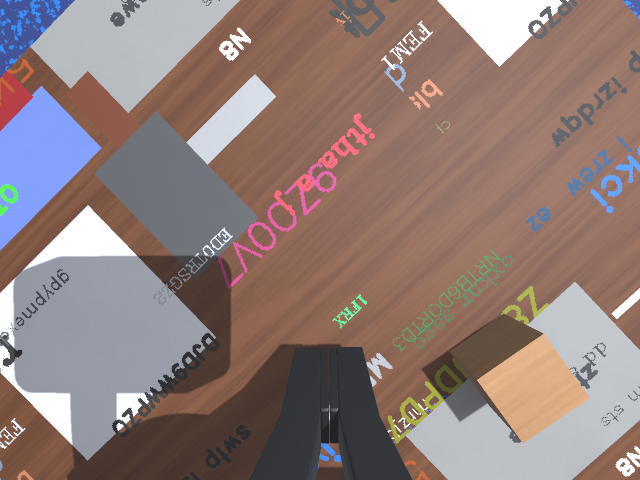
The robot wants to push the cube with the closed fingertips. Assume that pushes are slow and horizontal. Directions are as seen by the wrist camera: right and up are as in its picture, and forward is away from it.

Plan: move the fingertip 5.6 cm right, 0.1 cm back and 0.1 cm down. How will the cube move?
It slides, and turns clockwise by about 15° (seen from above).

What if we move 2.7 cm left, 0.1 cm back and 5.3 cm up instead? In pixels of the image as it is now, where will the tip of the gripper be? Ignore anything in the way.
[248, 207]

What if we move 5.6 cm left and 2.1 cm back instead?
[132, 388]

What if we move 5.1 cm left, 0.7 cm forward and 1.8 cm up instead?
[185, 306]
